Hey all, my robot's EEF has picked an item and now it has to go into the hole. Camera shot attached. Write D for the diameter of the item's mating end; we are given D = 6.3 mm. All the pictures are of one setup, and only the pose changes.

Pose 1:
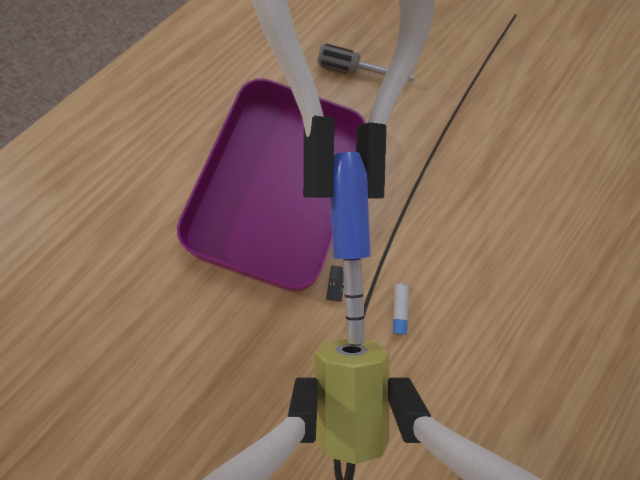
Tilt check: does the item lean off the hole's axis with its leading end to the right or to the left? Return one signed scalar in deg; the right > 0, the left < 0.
3

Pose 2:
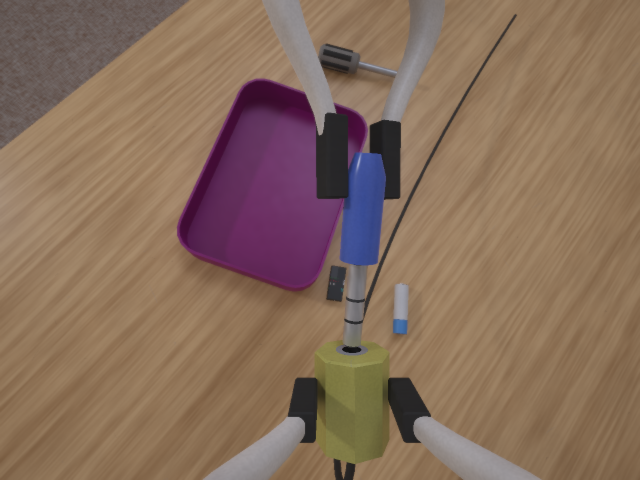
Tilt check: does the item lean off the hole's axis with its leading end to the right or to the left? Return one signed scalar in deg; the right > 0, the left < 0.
-5
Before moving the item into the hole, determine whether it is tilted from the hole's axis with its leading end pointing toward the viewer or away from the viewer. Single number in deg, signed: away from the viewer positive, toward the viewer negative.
7

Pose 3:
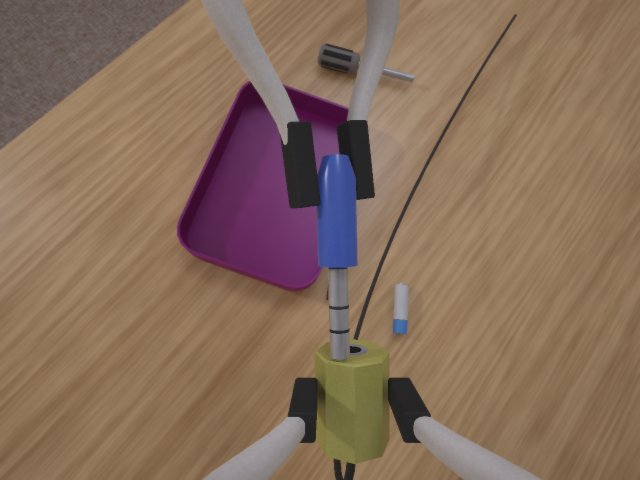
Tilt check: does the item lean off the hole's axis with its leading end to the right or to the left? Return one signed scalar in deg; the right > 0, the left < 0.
1
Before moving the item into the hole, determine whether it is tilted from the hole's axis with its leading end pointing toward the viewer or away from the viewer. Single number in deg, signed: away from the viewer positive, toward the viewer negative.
-2

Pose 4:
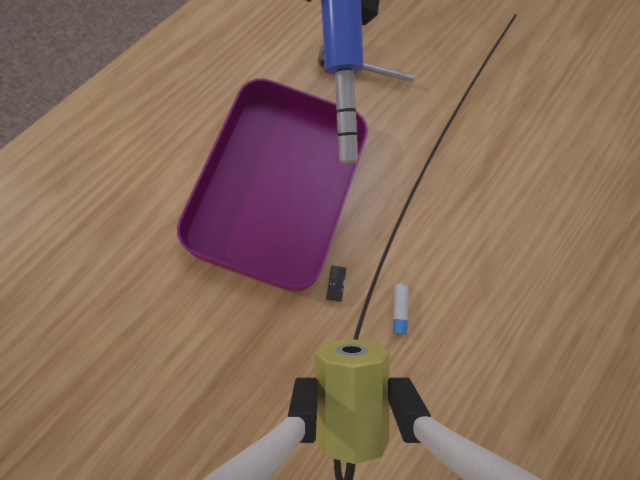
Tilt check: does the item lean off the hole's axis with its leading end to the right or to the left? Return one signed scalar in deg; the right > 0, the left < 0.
3
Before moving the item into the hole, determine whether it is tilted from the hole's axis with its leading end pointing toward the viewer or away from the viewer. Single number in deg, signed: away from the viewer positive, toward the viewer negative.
8

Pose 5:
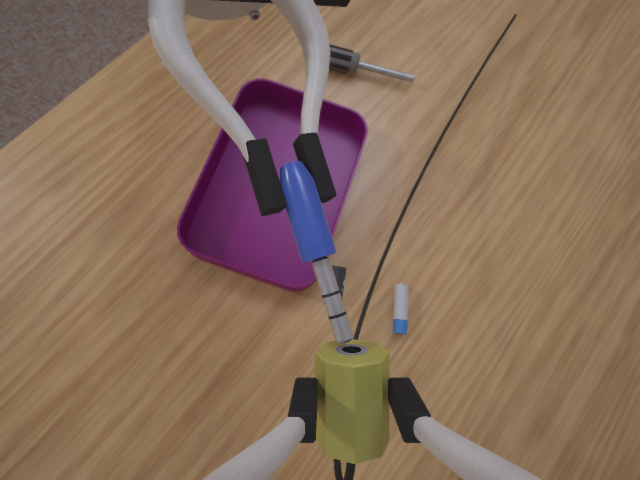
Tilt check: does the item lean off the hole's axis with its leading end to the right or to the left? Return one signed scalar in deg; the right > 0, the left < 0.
17
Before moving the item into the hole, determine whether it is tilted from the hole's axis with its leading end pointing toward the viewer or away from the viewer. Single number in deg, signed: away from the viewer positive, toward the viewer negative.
-7

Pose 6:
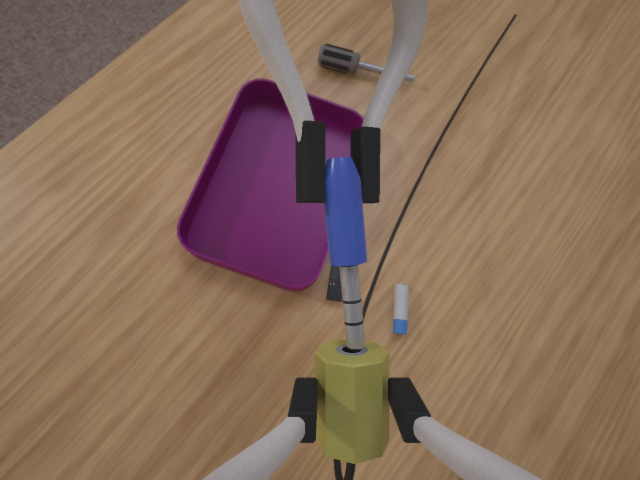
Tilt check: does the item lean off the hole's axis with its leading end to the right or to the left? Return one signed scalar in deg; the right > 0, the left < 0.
5
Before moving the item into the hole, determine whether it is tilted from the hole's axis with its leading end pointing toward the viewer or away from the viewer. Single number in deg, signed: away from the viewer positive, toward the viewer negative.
3

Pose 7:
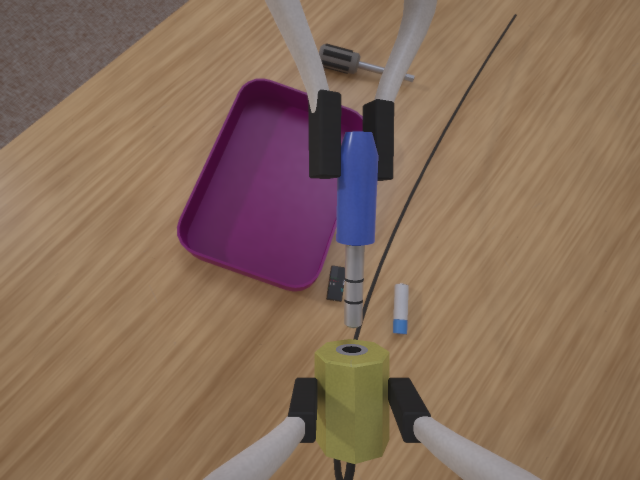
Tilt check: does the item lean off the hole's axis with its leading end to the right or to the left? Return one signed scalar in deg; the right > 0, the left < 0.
-2
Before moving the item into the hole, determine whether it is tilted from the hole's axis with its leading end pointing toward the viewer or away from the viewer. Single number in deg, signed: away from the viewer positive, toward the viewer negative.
9

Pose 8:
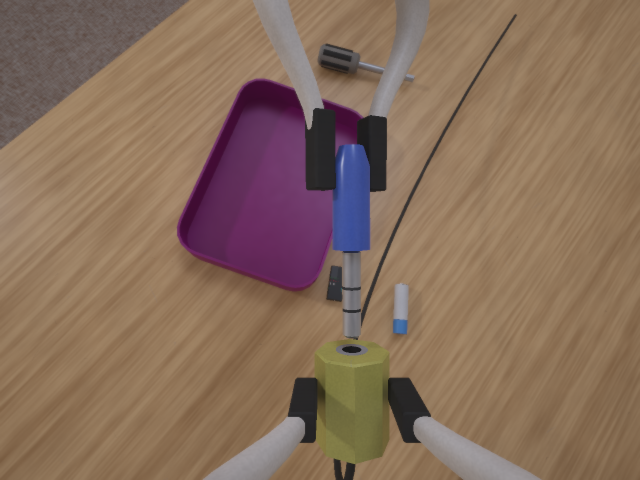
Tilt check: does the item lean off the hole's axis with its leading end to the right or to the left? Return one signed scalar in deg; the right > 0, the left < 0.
0
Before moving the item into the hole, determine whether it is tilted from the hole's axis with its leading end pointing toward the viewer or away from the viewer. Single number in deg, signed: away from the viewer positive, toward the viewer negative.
0
